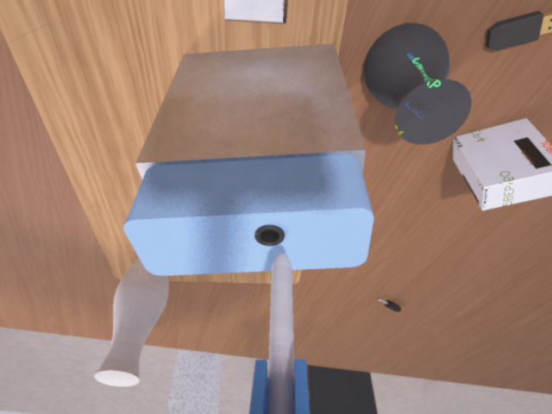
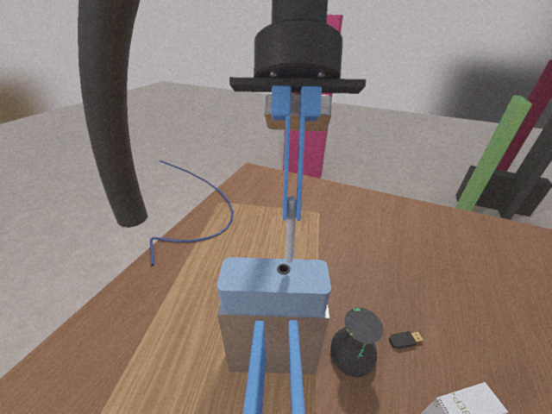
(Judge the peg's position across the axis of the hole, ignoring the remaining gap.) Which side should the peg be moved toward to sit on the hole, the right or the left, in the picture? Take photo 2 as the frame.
left

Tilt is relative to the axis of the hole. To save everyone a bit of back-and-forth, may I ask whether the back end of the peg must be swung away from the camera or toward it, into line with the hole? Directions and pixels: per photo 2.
Toward
